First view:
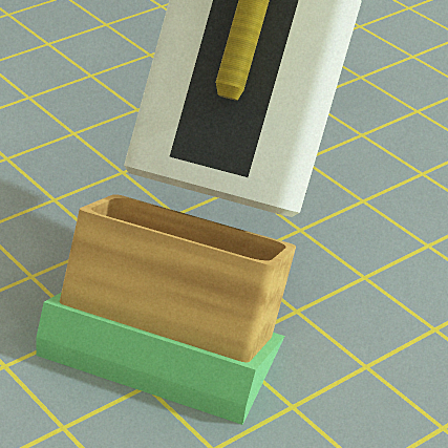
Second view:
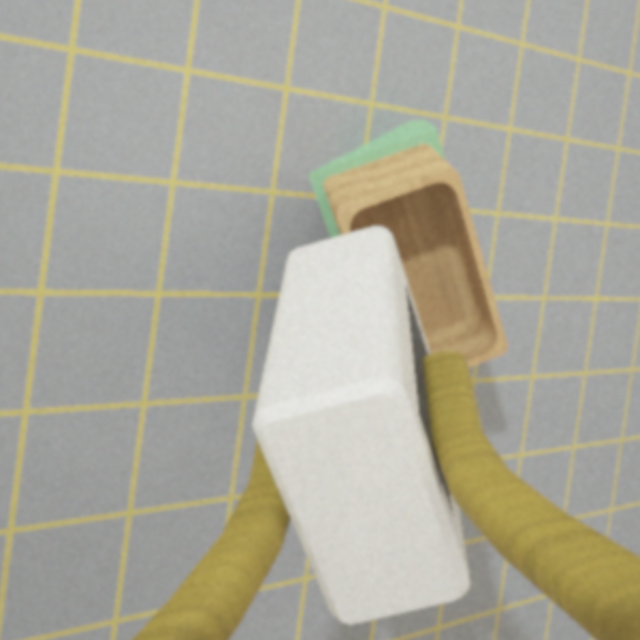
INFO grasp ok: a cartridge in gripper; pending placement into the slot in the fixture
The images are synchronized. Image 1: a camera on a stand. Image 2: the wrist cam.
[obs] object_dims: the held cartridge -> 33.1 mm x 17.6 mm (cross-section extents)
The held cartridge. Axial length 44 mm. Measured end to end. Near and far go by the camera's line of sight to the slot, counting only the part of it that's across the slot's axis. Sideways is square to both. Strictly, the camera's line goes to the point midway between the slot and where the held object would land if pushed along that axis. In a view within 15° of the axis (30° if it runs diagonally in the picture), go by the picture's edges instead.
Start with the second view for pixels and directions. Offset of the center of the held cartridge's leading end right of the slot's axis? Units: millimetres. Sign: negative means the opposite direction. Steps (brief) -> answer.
Leading end at (365, 321), slot at (426, 284)
Gap along the axis ≈ 4.6 mm
Pushed straight in, it lands at (361, 309)
Its miss has a component of 69.7 px left
Scale that way ≈ 5.77 px/mm
Offset = 69.7 / 5.77 = 12.1 mm
So: -12.1
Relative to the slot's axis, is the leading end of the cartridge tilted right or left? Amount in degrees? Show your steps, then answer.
Leading end at (365, 321)
30 mm back along its center line: (365, 436)
If it were straight, that would be at (405, 423)
The difference has a component of 41.5 px left
At about 7.61 px/mm, that's 41.5 / 7.61 = 5.5 mm
Its back end leans asin(5.5 / 30) = 11° that way, so its leading end points right
So: 11° right
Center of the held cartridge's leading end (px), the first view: (210, 195)
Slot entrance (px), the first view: (189, 227)
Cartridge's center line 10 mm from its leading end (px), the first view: (224, 145)
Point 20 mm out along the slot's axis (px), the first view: (214, 122)
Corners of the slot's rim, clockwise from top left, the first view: (86, 210), (119, 196), (289, 244), (267, 263)
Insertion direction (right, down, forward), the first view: [-0.20, 0.94, 0.28]
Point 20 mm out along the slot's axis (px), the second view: (459, 338)
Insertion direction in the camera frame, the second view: [-0.17, -0.27, 0.95]
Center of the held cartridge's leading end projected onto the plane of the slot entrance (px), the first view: (205, 217)
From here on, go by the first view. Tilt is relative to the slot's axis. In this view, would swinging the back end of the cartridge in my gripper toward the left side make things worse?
No
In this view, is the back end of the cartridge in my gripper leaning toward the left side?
No
